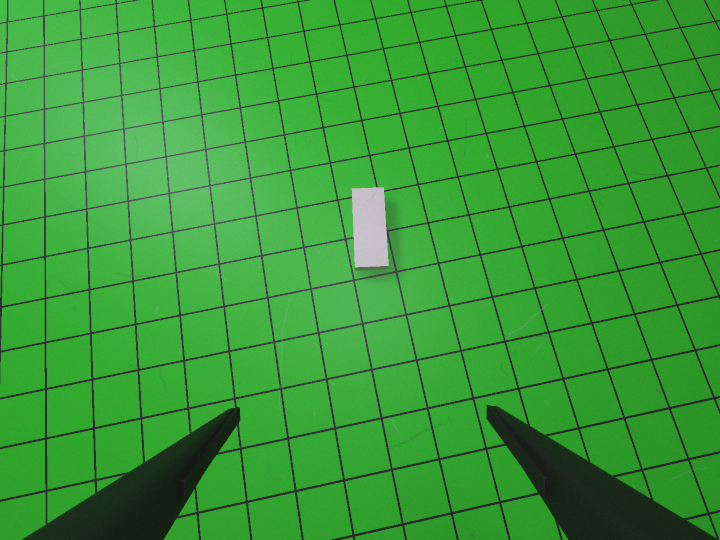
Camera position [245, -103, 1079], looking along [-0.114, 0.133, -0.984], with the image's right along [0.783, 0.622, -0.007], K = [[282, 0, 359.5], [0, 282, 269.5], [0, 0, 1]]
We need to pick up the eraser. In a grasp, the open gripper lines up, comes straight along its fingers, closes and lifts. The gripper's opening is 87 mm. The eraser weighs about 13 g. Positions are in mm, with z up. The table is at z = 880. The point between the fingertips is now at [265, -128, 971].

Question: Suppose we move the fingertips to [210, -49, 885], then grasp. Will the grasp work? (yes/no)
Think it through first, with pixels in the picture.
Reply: Open fingertips: [310, 231] and [431, 229]
Their height above the table: 5 mm
Way in: clear.
The fingers overlap it by 9 mm from their tips.
Width at the pads: 22 mm
Once gripped, the pads press on it head-on.
Weight: about 13 g
Center of mass: [369, 229]
The pads can hold that.
Answer: yes

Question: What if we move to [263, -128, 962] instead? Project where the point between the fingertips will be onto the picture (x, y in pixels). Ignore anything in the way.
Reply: [358, 400]

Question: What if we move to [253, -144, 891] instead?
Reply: [331, 380]
